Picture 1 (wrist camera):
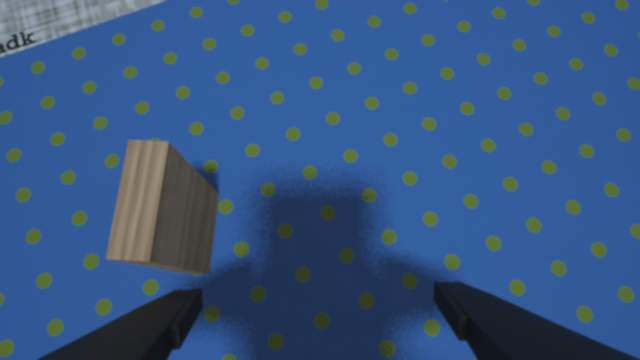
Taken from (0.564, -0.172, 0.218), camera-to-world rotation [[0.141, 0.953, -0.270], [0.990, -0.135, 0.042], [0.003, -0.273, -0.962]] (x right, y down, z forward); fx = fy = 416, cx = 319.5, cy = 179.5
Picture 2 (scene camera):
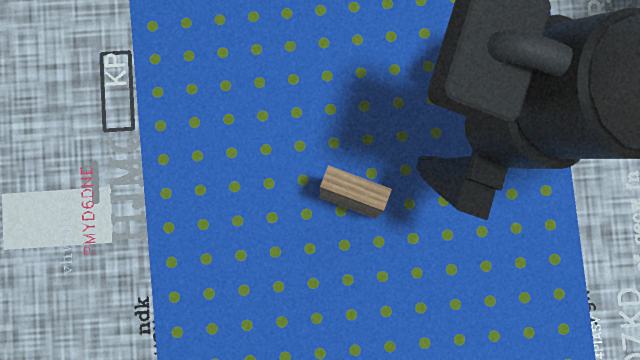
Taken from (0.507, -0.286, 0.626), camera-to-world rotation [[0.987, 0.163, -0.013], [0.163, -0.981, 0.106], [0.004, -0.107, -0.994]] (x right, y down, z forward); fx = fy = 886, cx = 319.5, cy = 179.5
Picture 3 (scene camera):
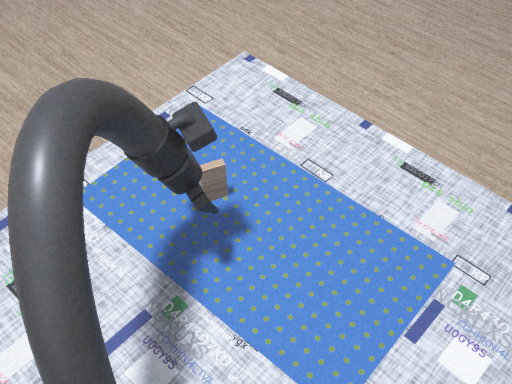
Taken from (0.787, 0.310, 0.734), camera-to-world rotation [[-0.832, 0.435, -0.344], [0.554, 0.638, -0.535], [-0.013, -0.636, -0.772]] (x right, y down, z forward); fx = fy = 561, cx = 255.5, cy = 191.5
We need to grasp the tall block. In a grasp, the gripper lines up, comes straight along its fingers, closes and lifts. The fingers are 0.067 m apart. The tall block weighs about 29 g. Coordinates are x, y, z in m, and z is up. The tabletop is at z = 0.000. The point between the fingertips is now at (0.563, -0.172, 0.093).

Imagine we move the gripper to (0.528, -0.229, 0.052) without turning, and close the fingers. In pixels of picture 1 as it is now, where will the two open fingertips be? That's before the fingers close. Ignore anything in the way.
(81, 228) and (249, 223)

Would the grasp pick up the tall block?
Yes.

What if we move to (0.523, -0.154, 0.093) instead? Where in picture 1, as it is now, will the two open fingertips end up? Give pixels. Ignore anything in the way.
(252, 157) and (462, 152)

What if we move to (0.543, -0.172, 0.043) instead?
(231, 247) and (391, 242)
